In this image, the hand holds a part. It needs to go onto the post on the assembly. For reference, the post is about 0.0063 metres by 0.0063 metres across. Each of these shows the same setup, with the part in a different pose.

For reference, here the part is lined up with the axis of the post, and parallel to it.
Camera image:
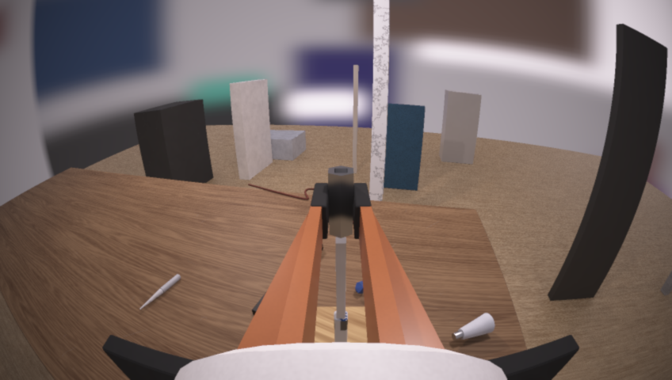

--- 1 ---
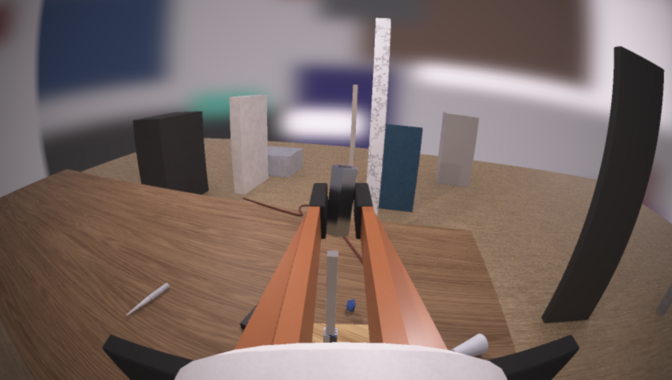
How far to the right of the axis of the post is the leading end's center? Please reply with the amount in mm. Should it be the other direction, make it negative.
2.1

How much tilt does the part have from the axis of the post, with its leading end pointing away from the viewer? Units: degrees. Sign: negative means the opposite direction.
-7

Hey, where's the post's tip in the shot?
(332, 253)

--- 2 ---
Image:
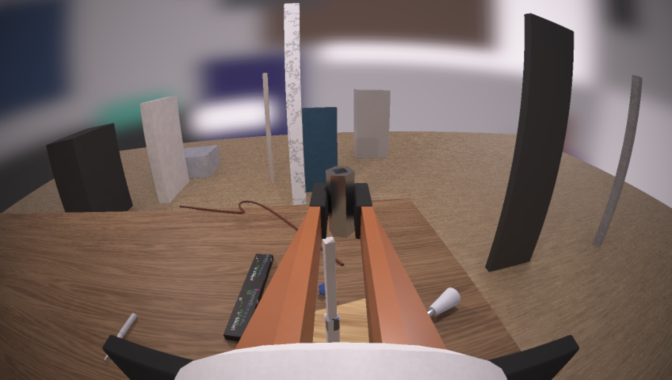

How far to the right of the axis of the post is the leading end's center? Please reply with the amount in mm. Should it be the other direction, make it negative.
7.8

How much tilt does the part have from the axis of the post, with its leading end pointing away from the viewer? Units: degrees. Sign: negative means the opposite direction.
2

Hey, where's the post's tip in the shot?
(328, 240)

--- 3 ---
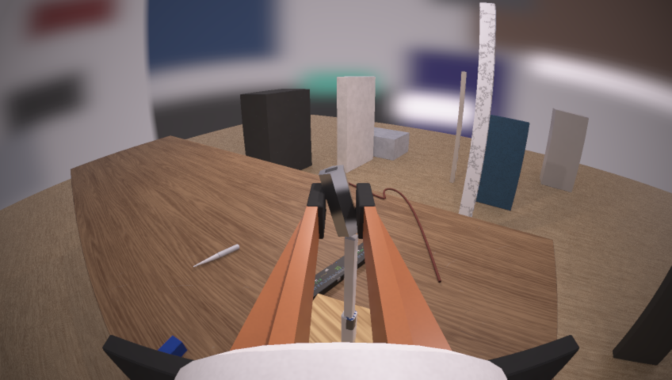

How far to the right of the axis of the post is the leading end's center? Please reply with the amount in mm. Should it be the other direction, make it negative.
-1.3

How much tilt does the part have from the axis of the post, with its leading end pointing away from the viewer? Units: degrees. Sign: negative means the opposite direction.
-5

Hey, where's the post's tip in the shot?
(351, 236)

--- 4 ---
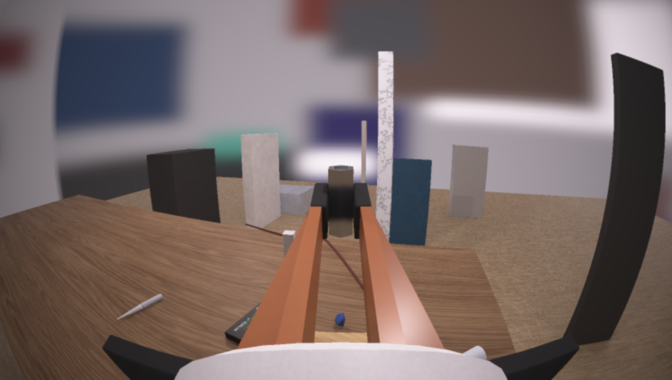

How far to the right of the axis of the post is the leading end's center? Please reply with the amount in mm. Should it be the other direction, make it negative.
29.5

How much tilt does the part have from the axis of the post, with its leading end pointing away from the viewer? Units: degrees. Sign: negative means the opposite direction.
5

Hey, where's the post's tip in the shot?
(289, 232)

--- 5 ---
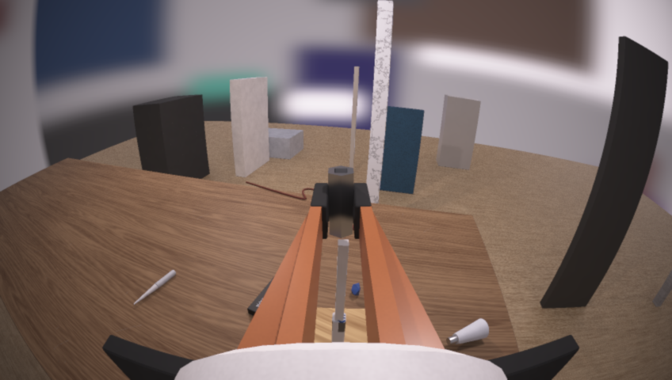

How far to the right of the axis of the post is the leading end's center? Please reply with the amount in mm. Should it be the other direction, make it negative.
-1.8

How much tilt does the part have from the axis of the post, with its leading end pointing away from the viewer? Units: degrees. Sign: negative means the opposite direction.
0

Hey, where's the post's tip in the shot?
(343, 242)

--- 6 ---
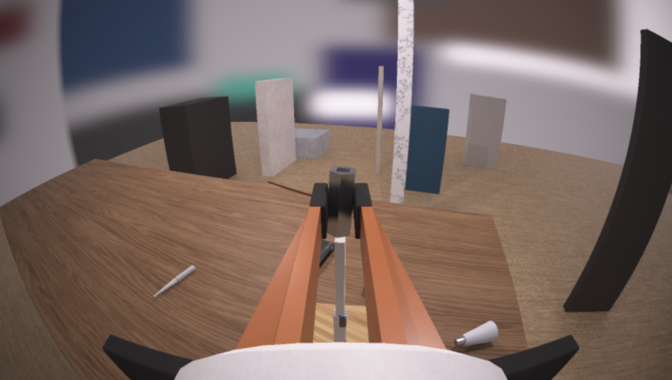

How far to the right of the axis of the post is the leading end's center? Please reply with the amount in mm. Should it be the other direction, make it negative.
-0.7

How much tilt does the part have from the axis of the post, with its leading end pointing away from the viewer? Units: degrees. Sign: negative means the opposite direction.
-2

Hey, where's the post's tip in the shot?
(340, 239)

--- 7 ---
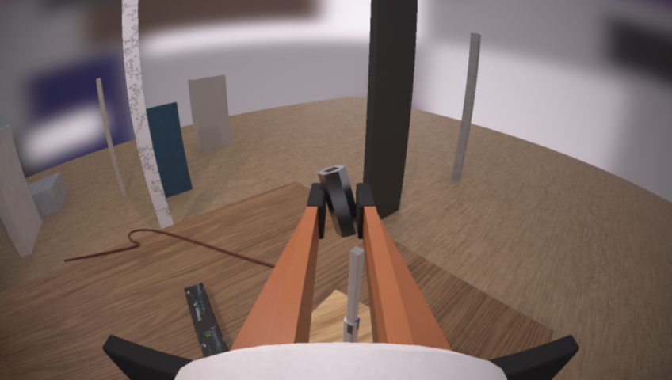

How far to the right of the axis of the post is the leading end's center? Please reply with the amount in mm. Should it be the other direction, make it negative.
-5.2

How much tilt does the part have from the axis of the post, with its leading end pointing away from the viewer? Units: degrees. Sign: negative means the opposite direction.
-8

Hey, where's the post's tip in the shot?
(357, 250)
